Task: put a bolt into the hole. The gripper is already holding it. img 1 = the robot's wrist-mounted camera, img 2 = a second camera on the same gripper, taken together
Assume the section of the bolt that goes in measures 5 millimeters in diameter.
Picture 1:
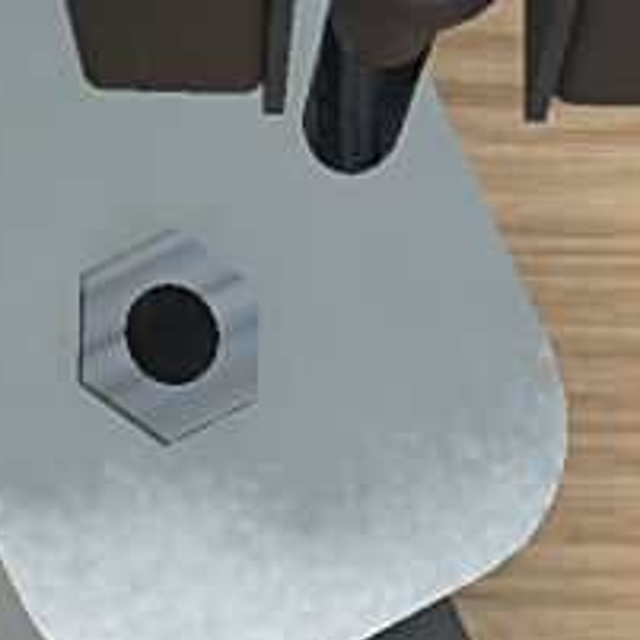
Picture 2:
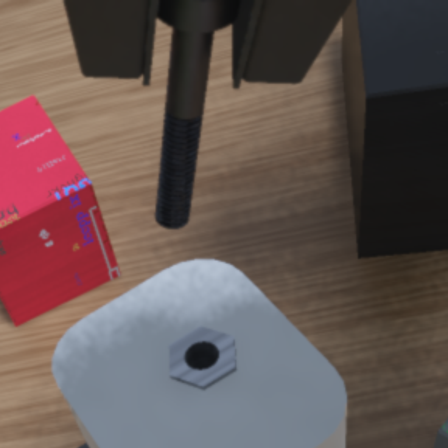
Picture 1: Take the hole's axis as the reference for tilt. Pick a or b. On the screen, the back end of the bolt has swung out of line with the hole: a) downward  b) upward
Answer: a
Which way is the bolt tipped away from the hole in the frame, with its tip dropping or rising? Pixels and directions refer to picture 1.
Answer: rising
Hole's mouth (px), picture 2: (201, 355)
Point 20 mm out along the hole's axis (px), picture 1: (267, 238)
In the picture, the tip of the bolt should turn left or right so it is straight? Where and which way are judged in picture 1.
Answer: left
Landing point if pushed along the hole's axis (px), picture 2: (203, 360)
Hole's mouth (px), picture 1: (172, 334)
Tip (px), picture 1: (351, 124)
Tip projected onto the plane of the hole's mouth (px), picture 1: (169, 315)
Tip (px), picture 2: (171, 219)
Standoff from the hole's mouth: 34.2 mm
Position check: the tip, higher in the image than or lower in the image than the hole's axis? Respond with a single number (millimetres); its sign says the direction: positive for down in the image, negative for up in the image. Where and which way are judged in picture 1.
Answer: -1.2
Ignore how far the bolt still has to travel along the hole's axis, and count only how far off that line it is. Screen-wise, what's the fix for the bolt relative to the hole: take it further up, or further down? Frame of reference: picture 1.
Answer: Take it further down on the screen.
